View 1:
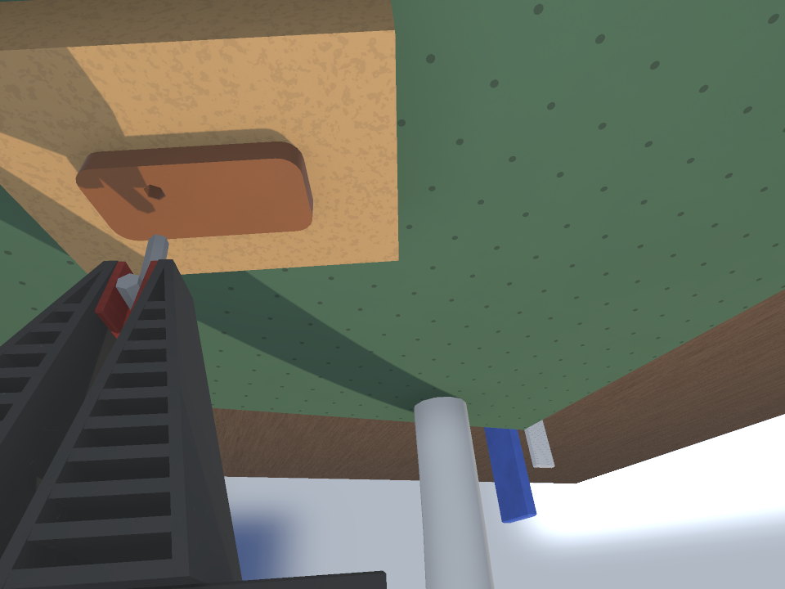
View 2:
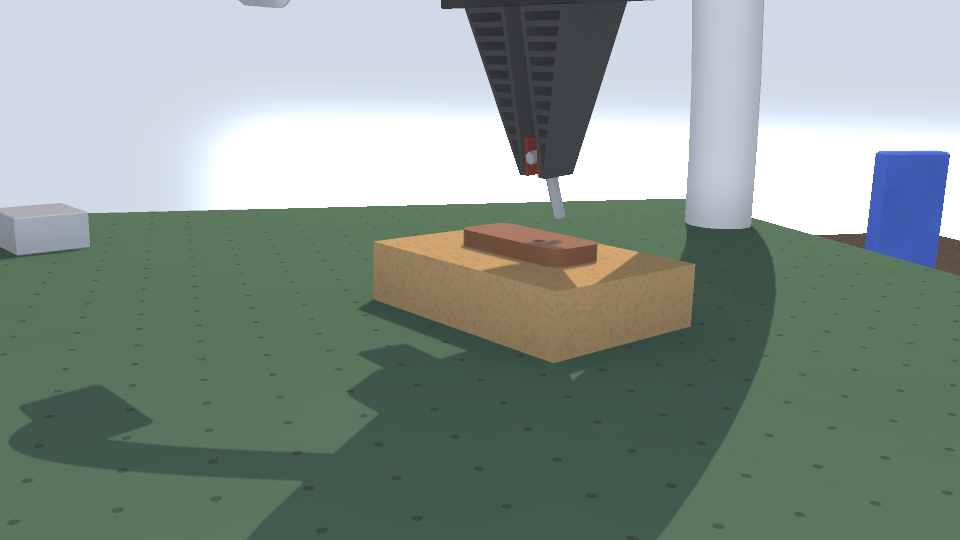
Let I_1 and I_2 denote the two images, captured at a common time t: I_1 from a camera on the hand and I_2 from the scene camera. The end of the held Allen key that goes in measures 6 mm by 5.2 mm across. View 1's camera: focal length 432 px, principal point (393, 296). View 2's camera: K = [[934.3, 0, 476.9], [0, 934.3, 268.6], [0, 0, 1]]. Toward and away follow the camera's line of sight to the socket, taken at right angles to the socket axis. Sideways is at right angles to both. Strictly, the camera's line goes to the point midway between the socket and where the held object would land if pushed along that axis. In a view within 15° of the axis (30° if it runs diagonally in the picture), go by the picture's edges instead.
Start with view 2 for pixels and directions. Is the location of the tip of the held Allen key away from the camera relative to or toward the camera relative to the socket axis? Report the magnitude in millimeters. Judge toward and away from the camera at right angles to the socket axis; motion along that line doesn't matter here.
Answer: 7.3 mm away

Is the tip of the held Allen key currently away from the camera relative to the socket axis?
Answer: yes

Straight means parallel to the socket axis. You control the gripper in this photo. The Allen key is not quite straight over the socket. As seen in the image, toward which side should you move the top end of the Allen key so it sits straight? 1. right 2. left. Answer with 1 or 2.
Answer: 1

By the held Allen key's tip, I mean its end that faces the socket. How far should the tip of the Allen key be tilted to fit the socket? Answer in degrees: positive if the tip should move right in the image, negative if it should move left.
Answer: -13°

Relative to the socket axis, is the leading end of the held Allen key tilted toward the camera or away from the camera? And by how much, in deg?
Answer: 1° toward

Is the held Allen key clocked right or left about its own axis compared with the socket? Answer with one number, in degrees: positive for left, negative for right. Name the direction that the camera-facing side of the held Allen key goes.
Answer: 3
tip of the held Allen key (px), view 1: (159, 240)
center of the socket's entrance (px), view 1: (154, 192)
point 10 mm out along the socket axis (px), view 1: (145, 215)
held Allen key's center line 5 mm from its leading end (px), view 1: (157, 250)
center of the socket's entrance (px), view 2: (539, 240)
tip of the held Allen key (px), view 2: (559, 218)
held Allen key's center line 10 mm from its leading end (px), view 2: (555, 197)
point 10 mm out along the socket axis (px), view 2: (540, 219)
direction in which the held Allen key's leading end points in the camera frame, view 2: [0.21, 0.96, 0.18]
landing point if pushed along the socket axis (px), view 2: (558, 238)
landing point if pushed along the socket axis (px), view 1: (166, 219)
